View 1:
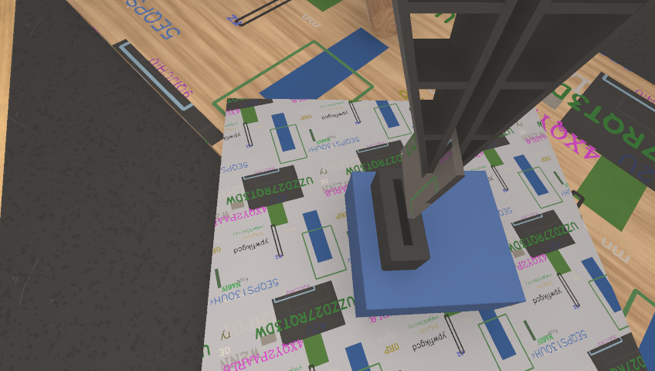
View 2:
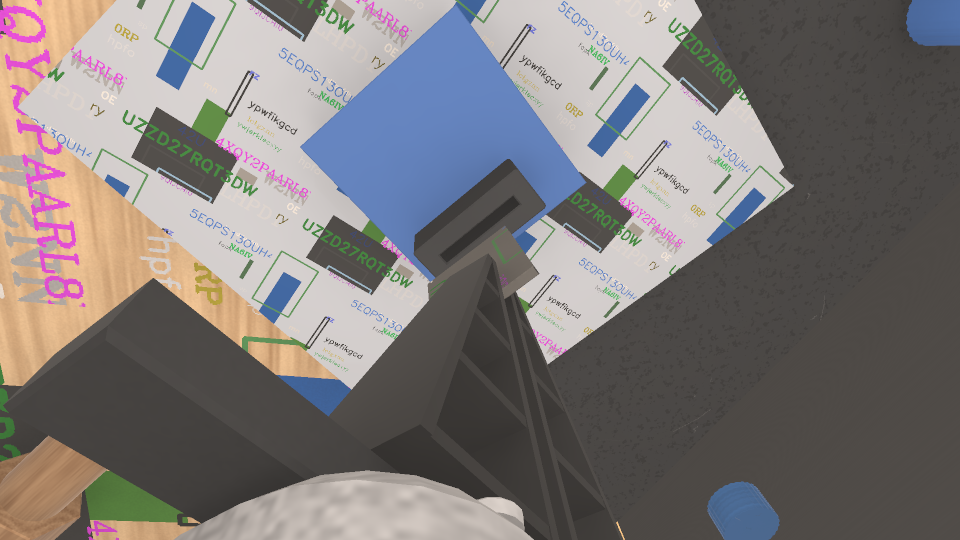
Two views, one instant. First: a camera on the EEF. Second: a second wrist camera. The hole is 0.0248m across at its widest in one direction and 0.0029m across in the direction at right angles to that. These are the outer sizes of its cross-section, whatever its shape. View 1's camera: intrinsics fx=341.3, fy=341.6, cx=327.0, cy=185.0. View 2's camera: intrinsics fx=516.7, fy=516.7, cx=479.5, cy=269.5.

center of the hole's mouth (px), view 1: x=402, y=210
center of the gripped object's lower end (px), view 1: x=406, y=183
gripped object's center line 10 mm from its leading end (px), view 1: x=418, y=170
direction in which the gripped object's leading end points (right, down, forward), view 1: [-0.14, 0.40, 0.91]
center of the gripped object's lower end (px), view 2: x=468, y=257
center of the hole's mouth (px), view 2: x=479, y=230
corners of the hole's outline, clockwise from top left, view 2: x=439, y=255, x=513, y=196, x=520, y=204, x=446, y=263
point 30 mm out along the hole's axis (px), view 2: x=493, y=276
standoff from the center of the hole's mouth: 9.6 mm
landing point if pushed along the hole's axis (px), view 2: x=465, y=244
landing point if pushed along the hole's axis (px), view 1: x=398, y=196
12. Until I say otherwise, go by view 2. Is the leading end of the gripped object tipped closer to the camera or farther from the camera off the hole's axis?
farther
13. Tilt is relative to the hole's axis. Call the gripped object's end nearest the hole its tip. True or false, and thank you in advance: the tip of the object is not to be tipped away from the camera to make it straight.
True
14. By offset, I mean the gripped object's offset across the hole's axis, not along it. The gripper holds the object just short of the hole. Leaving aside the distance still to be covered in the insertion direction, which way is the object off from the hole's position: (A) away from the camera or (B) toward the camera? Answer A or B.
A
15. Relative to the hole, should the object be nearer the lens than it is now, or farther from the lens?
Nearer
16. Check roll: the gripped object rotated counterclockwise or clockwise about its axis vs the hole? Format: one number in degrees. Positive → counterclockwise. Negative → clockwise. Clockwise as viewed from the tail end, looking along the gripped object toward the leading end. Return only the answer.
-3
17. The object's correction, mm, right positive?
4.5 mm
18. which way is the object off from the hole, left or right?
left
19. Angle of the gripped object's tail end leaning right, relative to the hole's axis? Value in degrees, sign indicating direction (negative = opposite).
2
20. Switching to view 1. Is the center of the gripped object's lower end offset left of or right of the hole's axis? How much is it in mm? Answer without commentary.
0.9 mm left
